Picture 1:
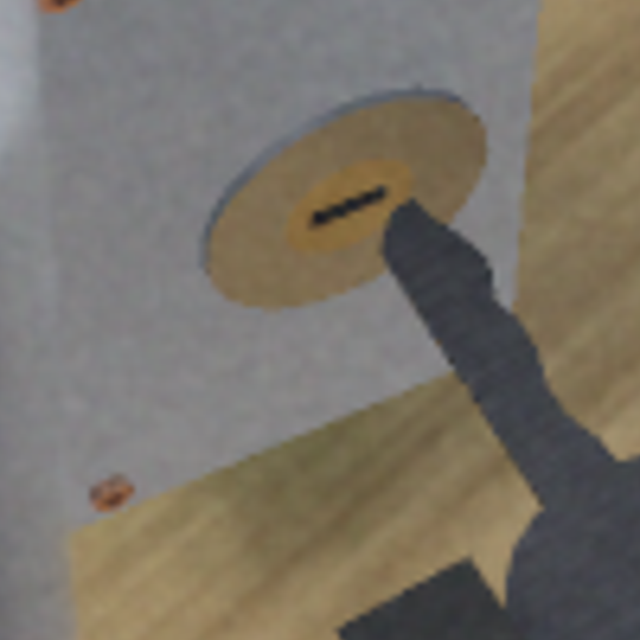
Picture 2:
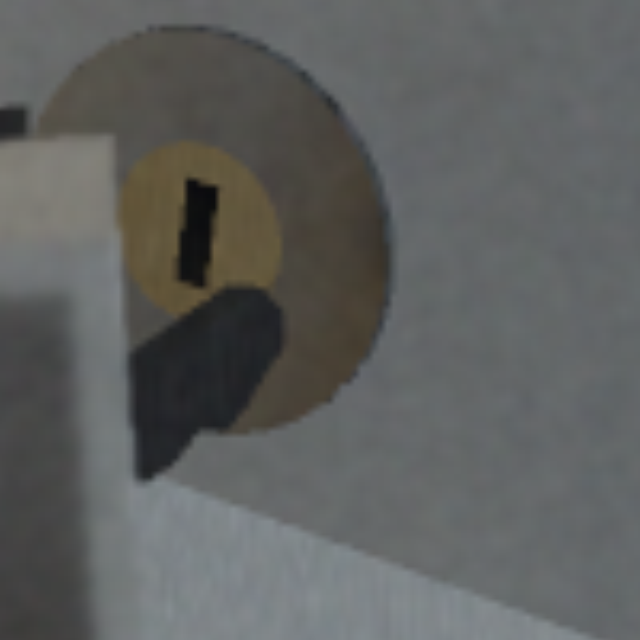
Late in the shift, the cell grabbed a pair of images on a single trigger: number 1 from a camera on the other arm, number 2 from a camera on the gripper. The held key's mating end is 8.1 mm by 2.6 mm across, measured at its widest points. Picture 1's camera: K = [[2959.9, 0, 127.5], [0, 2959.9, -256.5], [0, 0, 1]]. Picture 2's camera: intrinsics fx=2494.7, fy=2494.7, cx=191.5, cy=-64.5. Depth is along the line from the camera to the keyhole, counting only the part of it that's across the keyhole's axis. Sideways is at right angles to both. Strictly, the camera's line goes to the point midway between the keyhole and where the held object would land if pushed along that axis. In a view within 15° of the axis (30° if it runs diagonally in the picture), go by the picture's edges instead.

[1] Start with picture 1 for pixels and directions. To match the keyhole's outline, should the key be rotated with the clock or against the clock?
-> with
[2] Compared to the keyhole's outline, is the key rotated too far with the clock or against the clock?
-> against
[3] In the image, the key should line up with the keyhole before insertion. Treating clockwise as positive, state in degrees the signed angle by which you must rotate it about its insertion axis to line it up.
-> +11°
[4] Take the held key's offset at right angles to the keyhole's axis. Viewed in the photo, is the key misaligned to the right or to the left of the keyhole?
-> Right
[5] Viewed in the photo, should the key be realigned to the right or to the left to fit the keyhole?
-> Left
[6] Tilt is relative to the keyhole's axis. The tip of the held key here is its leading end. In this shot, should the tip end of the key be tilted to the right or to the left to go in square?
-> It should be tilted to the right.
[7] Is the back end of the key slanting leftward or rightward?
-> It slants rightward.
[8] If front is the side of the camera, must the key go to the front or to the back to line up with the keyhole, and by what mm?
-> To the back, 10.4 mm.
